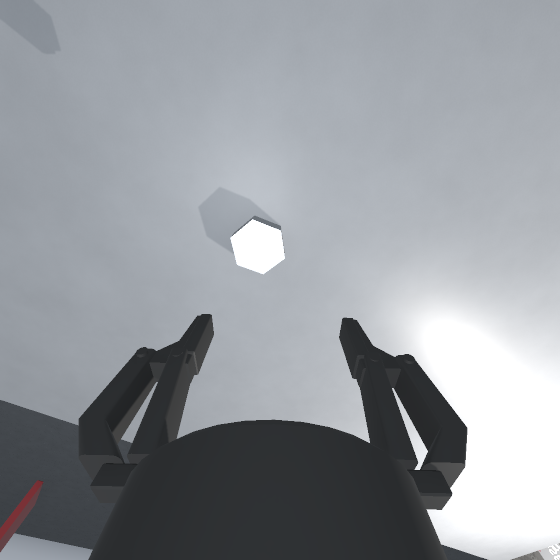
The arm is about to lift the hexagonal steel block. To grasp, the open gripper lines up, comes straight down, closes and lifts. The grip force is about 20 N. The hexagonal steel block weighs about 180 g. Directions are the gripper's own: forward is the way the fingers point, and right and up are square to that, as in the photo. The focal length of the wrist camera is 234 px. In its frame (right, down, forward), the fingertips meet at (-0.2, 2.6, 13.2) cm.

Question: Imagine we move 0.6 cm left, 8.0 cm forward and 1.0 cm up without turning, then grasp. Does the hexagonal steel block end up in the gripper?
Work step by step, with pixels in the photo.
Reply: Open fingertips: (229, 257) and (313, 259)
Their height above the table: 1.2 cm
Way in: clear.
The fingers overlap it by 0.4 cm from their tips.
Width at the pads: 4.2 cm
Once gripped, the pads press on it about 5° from head-on.
Weight: about 180 g
Center of mass: (259, 245), 1.0 cm horizontally from the middle of where it's gripped
The pads can hold that.
Answer: Yes

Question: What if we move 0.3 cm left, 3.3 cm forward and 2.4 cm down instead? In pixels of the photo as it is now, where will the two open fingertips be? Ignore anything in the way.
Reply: (224, 322) and (321, 325)

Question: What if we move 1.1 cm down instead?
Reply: (215, 339) and (337, 342)

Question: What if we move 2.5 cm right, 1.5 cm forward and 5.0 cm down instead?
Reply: (259, 369) and (359, 371)

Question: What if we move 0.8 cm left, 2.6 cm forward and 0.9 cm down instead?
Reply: (212, 311) and (318, 314)
